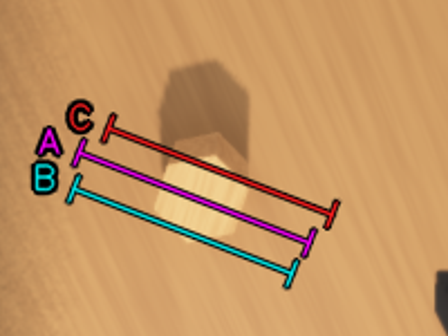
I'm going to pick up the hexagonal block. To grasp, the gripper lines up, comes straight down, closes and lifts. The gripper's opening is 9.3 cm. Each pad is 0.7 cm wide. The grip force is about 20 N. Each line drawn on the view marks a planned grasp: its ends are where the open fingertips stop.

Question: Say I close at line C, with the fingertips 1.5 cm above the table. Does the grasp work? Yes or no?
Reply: Yes
